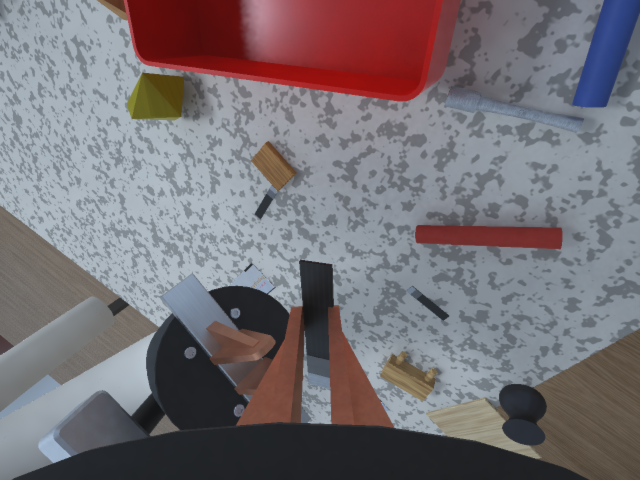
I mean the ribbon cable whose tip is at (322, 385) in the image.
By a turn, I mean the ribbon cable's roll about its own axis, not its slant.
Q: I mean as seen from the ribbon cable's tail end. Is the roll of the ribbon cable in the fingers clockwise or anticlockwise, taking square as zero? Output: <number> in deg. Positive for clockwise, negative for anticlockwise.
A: 19
